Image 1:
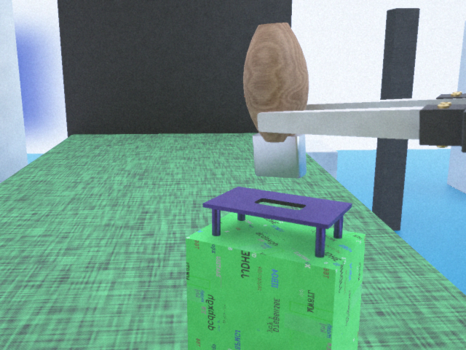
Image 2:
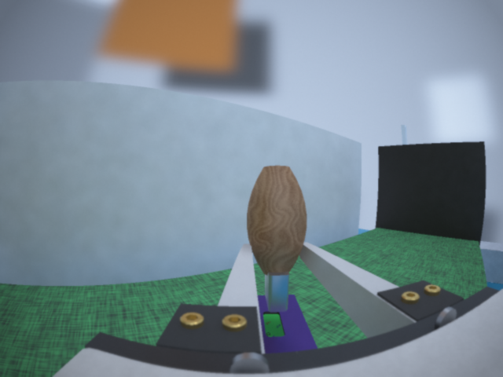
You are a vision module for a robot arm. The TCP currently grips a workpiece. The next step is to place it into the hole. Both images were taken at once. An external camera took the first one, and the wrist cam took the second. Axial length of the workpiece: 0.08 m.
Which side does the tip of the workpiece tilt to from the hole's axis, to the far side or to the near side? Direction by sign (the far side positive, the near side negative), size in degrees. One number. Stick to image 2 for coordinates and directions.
-4
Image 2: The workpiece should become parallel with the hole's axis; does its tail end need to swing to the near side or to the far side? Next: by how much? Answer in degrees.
Near side, 4 deg
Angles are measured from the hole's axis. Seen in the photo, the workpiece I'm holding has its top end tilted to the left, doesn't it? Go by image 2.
Yes
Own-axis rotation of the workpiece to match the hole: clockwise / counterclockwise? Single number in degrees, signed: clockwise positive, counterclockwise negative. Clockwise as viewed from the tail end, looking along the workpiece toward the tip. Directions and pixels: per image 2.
0
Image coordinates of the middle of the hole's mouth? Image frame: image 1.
(279, 203)
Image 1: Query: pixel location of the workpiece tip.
(280, 174)
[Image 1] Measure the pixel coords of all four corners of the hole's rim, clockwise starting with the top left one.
(252, 202), (261, 197), (307, 205), (299, 210)
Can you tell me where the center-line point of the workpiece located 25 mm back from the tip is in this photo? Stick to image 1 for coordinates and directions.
(278, 130)
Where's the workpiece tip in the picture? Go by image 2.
(275, 301)
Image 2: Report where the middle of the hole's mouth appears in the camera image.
(273, 323)
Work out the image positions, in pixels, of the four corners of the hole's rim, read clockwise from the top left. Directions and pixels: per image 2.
(262, 311), (279, 311), (285, 336), (266, 336)
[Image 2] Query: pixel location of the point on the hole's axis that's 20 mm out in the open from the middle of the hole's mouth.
(275, 297)
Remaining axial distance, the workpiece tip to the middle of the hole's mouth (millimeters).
17 mm
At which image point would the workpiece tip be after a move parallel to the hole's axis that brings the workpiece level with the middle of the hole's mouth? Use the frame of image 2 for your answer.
(273, 322)
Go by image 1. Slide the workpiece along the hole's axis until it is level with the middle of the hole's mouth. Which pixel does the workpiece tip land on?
(279, 203)
